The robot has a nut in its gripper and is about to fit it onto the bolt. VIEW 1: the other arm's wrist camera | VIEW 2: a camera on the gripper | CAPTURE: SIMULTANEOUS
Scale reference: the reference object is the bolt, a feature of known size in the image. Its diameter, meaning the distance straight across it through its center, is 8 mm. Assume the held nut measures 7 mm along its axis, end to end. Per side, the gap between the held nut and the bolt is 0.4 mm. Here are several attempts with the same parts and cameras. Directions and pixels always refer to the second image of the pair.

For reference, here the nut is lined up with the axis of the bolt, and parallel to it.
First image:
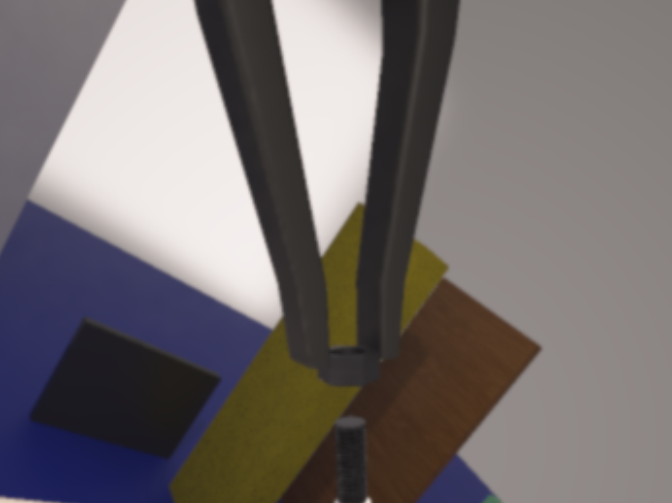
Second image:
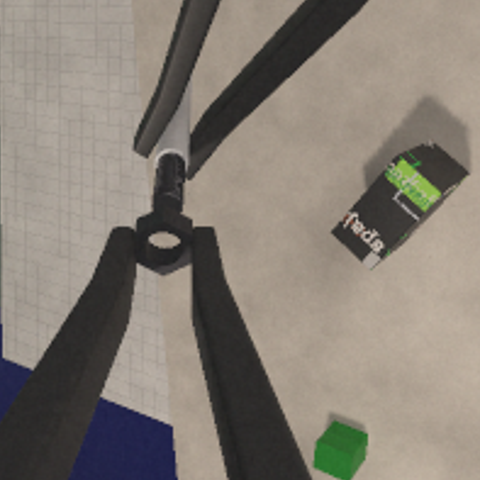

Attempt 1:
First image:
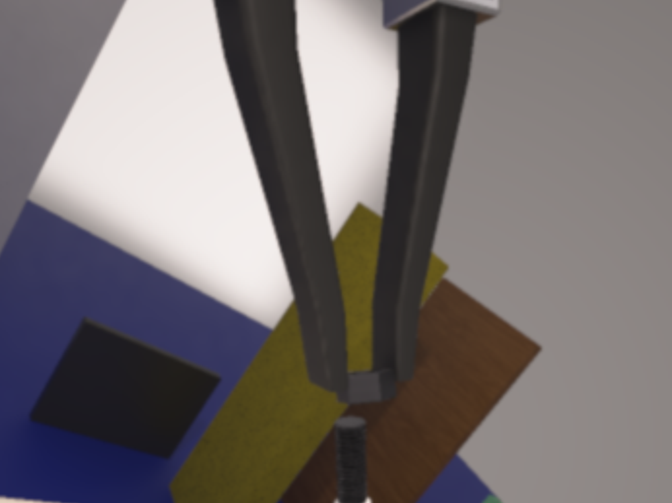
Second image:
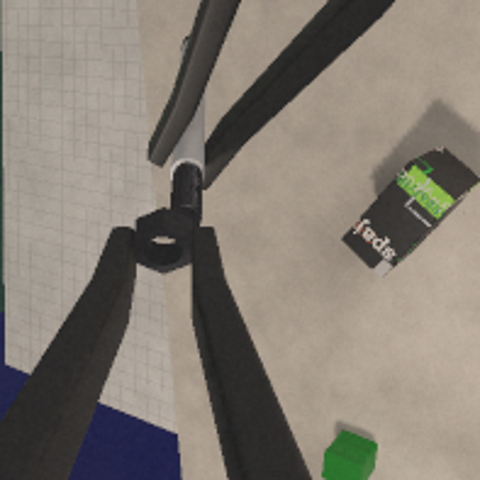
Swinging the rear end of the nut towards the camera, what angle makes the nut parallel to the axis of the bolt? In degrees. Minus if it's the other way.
+11
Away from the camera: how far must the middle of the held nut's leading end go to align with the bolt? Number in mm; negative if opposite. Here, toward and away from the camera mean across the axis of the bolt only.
0
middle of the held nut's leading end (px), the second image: [164, 230]
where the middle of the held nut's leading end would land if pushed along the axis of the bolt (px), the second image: [165, 218]
